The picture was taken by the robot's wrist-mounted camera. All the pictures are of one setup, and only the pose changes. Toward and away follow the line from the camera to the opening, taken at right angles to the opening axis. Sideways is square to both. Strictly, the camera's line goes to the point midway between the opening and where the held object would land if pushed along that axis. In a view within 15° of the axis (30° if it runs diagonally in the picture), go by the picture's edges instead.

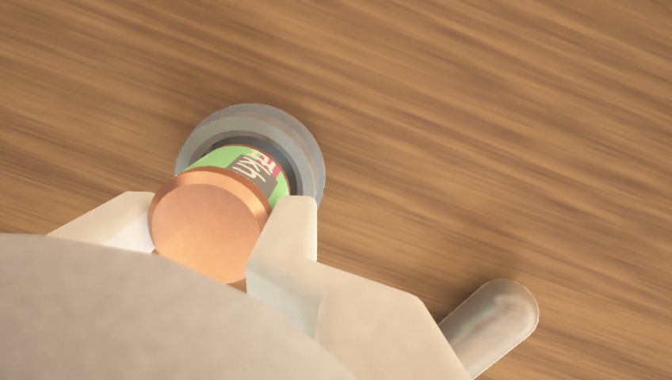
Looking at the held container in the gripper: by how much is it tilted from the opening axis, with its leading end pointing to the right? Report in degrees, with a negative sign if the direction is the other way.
0

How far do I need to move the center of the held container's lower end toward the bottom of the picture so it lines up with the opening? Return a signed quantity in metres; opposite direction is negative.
0.000

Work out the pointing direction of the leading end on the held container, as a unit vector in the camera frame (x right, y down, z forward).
[0.04, -0.34, 0.94]

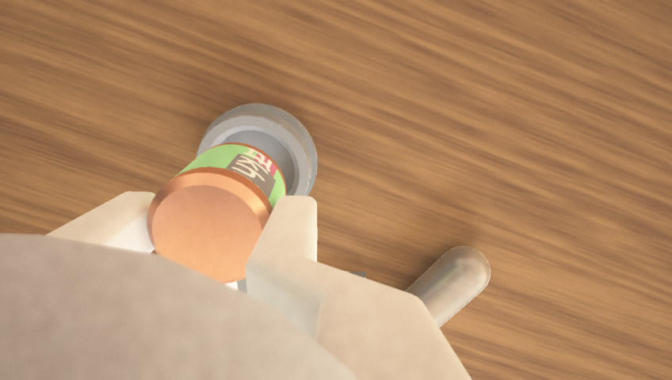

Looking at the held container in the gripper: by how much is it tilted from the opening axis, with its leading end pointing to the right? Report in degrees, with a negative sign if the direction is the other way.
-2

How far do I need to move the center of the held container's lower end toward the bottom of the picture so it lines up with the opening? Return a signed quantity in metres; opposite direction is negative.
0.005

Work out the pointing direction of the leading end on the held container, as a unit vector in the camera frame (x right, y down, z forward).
[-0.02, -0.36, 0.93]

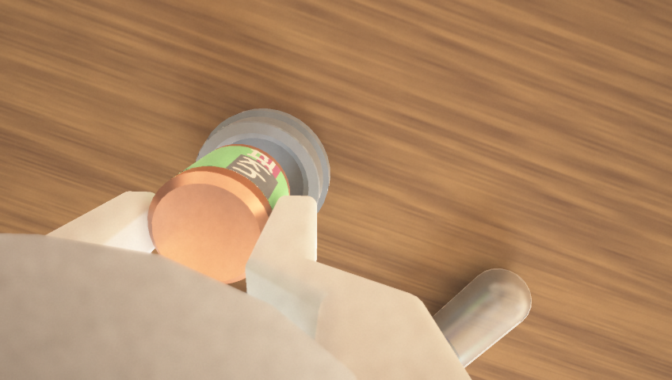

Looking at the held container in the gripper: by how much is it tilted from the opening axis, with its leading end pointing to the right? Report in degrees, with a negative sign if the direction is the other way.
-2

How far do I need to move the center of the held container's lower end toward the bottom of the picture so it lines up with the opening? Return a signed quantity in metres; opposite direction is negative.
0.003

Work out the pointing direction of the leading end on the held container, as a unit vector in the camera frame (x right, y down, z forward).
[0.04, -0.34, 0.94]

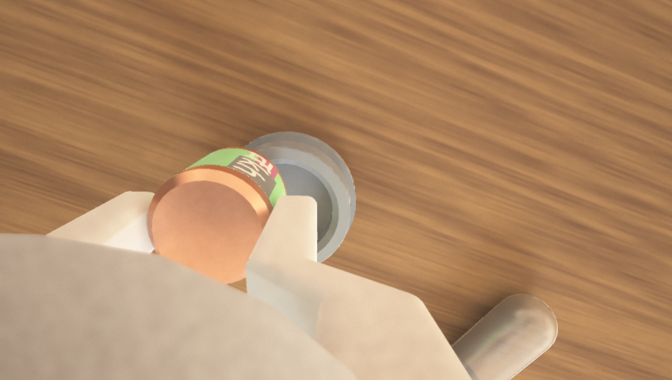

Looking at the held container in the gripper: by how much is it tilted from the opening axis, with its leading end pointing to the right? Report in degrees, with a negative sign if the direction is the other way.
-1

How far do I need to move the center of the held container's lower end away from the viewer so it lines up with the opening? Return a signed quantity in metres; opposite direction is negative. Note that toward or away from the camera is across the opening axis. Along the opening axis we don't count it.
0.001

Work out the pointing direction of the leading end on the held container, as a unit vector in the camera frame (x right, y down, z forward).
[-0.01, -0.29, 0.96]

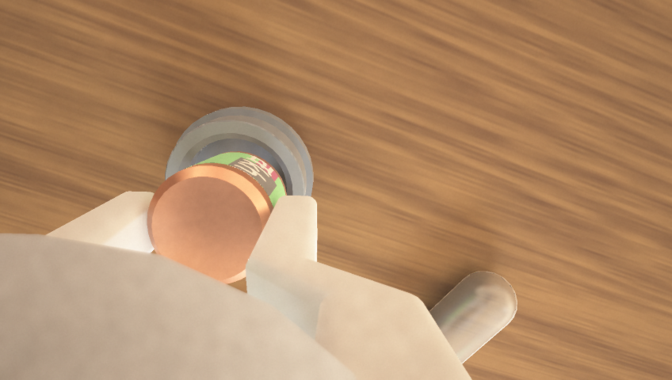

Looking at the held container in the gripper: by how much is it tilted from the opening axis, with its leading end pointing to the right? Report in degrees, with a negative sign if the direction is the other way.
0

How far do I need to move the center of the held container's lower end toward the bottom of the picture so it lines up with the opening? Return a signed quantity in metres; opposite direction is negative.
-0.001

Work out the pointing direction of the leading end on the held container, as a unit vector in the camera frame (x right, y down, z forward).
[-0.01, -0.22, 0.98]

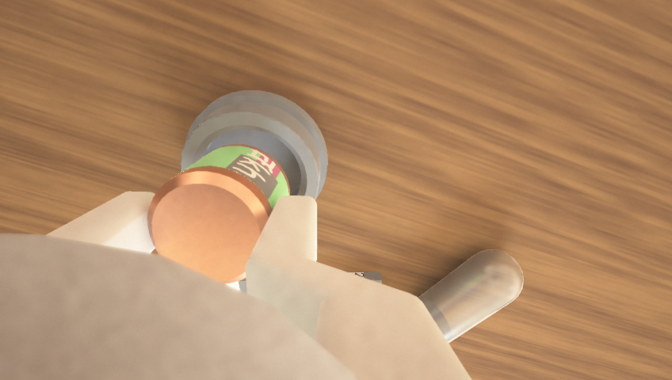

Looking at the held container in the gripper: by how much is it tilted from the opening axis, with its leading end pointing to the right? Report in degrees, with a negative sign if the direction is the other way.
6

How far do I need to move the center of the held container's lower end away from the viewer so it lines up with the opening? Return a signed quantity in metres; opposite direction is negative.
-0.001

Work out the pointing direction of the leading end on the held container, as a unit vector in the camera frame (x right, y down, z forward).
[0.04, -0.34, 0.94]

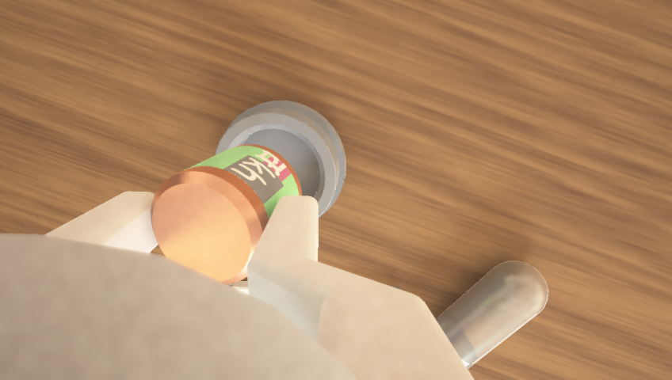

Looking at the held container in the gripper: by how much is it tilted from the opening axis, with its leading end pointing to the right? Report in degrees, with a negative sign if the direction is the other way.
7

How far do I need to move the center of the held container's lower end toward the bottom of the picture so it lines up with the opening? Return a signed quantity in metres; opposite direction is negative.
0.001

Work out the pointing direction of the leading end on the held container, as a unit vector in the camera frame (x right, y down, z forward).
[0.23, -0.34, 0.91]

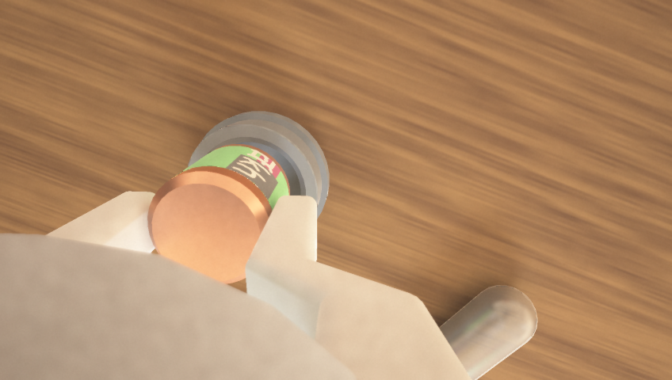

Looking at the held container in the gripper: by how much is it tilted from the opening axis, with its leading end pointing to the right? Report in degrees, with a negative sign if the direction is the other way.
-3

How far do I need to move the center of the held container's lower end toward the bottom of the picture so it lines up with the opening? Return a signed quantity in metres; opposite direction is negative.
0.003

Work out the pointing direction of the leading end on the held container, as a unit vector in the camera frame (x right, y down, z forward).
[0.04, -0.34, 0.94]
